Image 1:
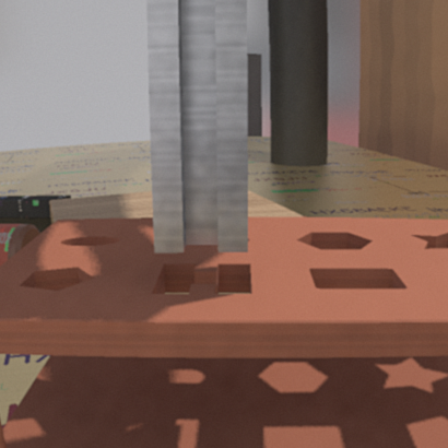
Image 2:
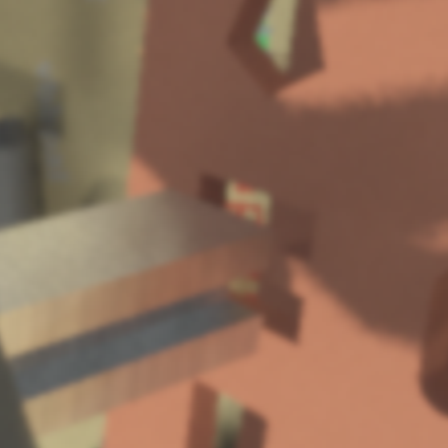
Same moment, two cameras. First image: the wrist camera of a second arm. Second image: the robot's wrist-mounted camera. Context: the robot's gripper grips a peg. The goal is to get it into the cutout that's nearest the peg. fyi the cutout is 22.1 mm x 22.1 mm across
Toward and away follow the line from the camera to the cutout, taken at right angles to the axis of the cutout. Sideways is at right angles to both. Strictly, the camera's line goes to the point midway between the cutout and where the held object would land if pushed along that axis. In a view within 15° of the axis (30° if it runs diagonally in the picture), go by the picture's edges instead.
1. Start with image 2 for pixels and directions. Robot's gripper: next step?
It's lined up and straight, so guide it straight in.
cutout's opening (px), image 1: (204, 277)
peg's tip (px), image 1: (203, 240)
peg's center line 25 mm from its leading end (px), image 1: (201, 132)
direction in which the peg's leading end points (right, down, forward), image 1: [0.01, 0.94, 0.34]
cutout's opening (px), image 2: (248, 255)
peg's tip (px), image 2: (211, 268)
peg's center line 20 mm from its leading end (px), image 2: (122, 296)
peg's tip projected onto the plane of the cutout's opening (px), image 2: (248, 256)
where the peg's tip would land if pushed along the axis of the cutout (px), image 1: (204, 277)
